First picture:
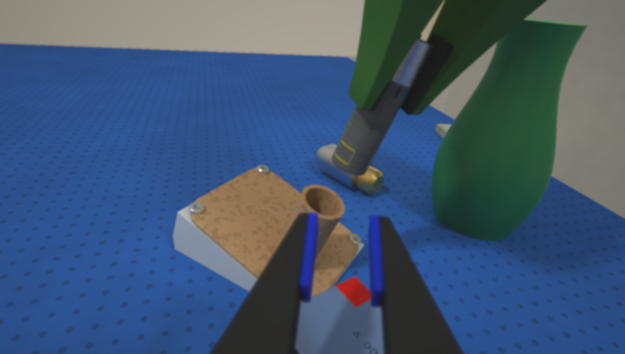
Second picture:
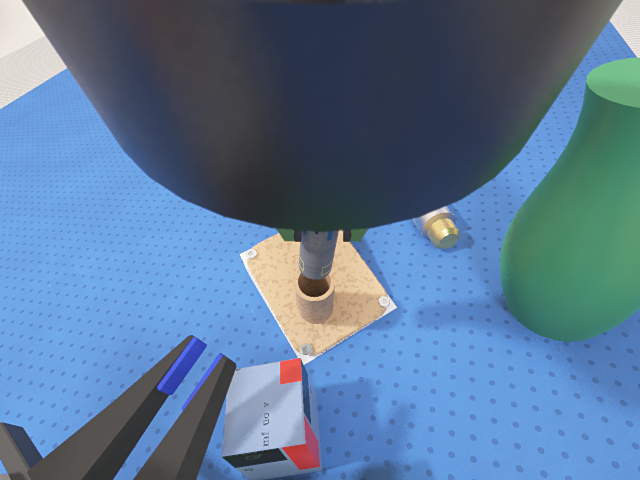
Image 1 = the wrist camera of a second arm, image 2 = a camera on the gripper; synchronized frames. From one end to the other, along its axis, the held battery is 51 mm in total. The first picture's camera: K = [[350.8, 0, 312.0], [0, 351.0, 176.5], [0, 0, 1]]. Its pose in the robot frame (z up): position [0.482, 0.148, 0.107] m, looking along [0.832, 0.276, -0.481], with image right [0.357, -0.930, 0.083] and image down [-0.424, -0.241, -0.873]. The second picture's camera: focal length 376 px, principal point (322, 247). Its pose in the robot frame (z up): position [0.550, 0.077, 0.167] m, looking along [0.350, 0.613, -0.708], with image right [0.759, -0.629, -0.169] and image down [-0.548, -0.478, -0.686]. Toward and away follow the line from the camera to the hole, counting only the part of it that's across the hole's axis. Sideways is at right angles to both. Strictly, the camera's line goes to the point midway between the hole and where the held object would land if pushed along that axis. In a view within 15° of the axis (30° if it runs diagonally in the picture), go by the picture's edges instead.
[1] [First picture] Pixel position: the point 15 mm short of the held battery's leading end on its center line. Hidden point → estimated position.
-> (365, 131)
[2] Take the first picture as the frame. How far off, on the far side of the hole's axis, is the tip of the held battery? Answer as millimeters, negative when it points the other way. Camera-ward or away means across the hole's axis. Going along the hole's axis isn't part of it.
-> -1
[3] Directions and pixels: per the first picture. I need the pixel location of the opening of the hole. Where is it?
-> (323, 201)
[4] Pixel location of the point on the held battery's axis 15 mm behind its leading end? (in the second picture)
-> (317, 245)
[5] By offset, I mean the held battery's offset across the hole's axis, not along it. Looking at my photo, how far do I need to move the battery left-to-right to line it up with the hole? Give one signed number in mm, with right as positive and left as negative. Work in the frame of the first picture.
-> -2 mm
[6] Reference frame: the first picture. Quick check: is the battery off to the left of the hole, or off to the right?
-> It's off to the right.
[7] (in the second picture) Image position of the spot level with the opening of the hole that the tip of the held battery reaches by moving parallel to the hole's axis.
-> (316, 284)
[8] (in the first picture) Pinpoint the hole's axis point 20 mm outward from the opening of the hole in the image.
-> (342, 166)
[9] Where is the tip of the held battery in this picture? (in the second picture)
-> (315, 265)
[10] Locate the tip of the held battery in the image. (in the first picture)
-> (348, 165)
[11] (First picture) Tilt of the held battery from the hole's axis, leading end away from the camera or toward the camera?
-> Toward
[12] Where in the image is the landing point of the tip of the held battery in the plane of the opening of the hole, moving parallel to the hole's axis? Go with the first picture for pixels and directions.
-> (326, 204)
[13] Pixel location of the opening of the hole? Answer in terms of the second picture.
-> (314, 281)
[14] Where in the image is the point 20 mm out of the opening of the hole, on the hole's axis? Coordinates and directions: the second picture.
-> (313, 263)
